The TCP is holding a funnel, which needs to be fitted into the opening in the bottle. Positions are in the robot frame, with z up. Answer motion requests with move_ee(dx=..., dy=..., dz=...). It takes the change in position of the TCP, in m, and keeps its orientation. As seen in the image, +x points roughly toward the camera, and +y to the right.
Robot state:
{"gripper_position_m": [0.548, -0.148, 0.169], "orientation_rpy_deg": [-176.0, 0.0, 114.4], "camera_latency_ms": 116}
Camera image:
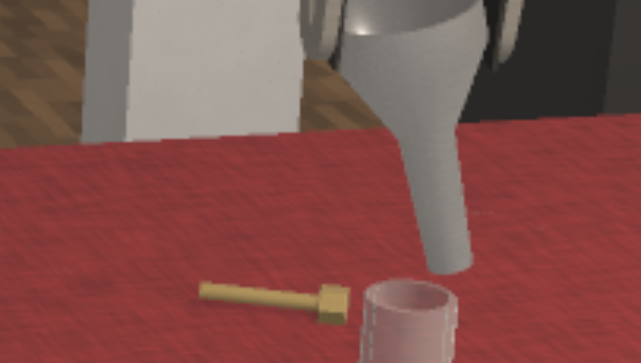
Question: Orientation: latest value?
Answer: [-176.0, 0.0, 114.4]
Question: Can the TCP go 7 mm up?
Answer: move_ee(dx=0.000, dy=0.000, dz=0.007)
